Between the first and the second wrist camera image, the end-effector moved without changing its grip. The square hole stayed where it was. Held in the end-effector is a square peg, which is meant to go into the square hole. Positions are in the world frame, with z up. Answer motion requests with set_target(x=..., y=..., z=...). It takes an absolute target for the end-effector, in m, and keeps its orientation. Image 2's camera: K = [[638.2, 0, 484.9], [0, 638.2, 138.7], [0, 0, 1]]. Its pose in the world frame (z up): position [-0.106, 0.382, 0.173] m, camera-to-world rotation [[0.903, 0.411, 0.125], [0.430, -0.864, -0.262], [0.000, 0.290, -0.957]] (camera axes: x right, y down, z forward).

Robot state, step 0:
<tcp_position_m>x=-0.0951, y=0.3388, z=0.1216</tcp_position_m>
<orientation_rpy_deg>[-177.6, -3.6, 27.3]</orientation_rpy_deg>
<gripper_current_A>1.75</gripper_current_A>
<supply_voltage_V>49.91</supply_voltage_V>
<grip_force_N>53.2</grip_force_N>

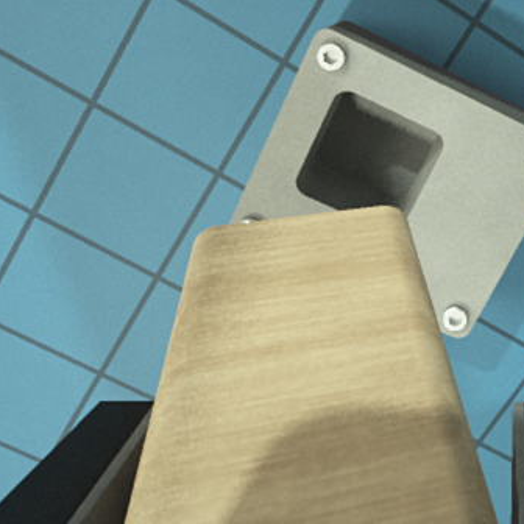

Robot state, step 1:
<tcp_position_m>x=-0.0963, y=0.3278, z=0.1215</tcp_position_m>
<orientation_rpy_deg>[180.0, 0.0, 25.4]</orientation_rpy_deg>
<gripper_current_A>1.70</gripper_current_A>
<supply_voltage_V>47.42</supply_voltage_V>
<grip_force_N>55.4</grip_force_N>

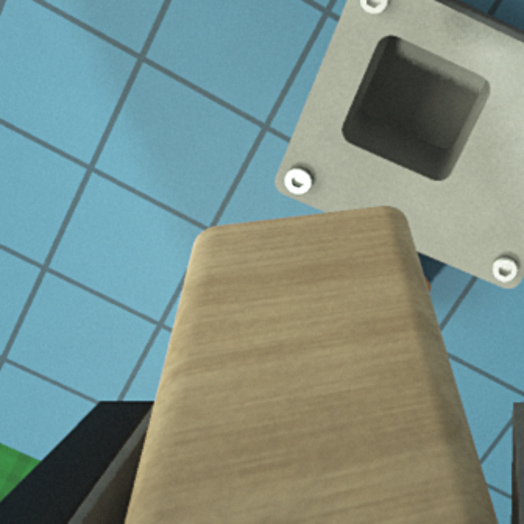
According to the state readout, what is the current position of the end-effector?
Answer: x=-0.0963, y=0.3278, z=0.1215
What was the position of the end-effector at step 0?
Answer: x=-0.0951, y=0.3388, z=0.1216
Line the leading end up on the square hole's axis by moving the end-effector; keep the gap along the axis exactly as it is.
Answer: set_target(x=-0.0934, y=0.3412, z=0.1215)
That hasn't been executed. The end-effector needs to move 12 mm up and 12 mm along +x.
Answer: set_target(x=-0.0843, y=0.3278, z=0.1335)
